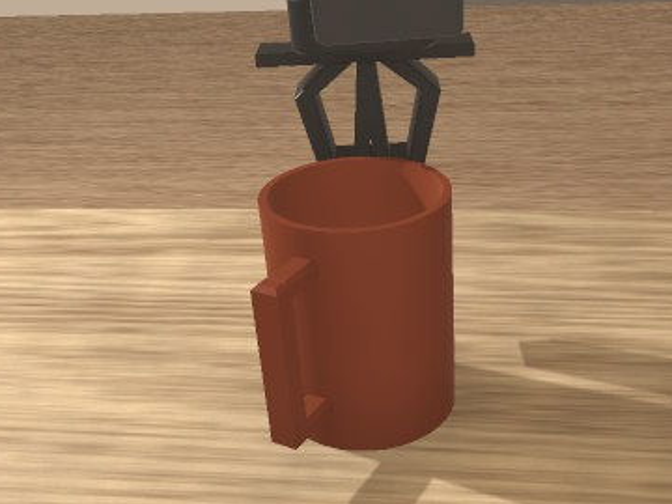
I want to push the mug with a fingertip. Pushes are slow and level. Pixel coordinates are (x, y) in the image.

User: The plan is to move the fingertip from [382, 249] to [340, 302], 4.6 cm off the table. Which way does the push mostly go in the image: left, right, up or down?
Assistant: down

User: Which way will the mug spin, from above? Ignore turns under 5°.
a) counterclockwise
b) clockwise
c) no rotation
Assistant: a
